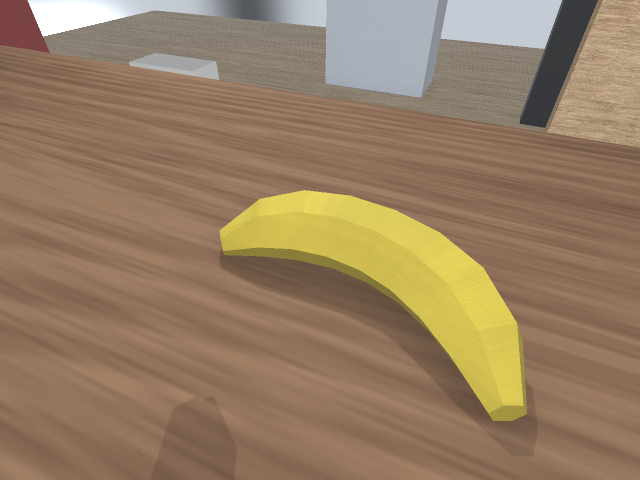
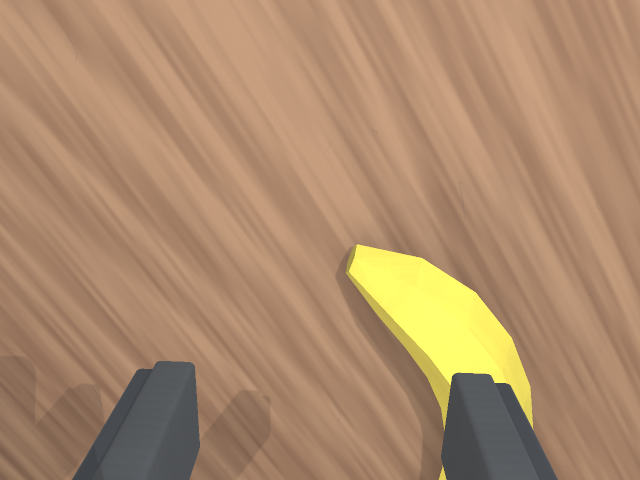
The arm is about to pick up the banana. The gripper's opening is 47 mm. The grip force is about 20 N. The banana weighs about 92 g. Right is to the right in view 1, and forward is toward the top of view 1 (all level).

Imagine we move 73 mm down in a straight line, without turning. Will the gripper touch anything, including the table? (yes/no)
no
